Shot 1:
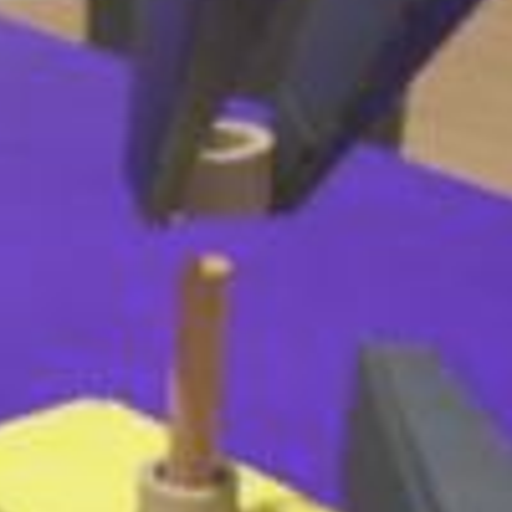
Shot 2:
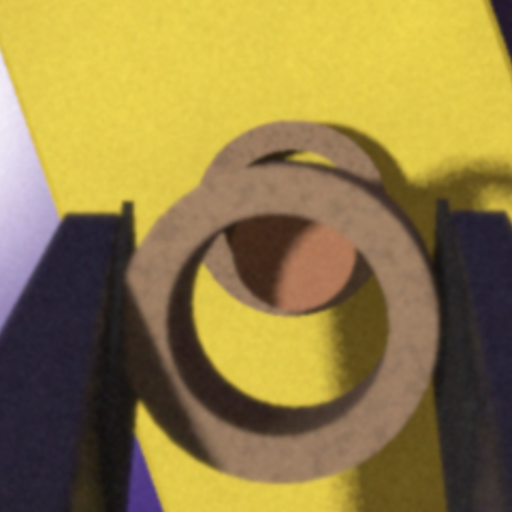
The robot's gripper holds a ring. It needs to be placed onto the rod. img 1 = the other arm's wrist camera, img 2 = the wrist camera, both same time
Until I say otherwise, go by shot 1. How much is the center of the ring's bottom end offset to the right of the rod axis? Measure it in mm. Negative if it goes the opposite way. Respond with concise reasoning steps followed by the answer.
Leading end at (214, 201), rod at (203, 264)
Gap along the axis ≈ 14.2 mm
Pushed straight on, it lands at (209, 269)
Its miss has a component of 7.2 px right
Scale that way ≈ 5.03 px/mm
Offset = 7.2 / 5.03 = 1.4 mm
=> 1.4

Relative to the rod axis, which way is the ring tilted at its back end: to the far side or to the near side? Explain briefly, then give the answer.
If it were straight, the ring would be seen about 73° from end-on
It's seen about 70° from end-on
Its back end leans 73 - 70 = 3° to the near side, so its leading end points to the far side
=> near side

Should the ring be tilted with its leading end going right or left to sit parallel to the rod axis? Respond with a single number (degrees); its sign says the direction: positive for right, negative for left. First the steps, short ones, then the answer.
Leading end at (214, 201)
10 mm back along its center line: (213, 153)
If it were straight, that would be at (217, 152)
The difference has a component of 4.6 px left
At about 5.2 px/mm, that's 4.6 / 5.2 = 0.9 mm
Its back end leans asin(0.9 / 10) = 5° that way, so its leading end points right
=> -5

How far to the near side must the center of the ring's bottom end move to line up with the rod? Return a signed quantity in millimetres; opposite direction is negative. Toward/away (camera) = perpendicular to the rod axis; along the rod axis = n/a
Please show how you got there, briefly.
Leading end at (214, 201), rod at (203, 264)
Gap along the axis ≈ 14.2 mm
Pushed straight on, it lands at (209, 269)
Its miss has a component of 4.8 px to the near side
Scale that way ≈ 1.65 px/mm
Offset = 4.8 / 1.65 = 2.9 mm
=> -2.9

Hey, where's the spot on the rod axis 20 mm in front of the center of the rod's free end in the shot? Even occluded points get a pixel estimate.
(209, 168)

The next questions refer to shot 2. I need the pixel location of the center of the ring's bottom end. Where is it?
(294, 304)

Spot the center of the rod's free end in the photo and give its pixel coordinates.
(293, 248)

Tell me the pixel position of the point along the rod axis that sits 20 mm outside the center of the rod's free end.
(295, 268)

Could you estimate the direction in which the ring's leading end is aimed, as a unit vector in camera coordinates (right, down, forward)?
[0.12, -0.04, 0.99]

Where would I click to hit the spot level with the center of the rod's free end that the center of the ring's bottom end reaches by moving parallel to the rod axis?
(293, 287)
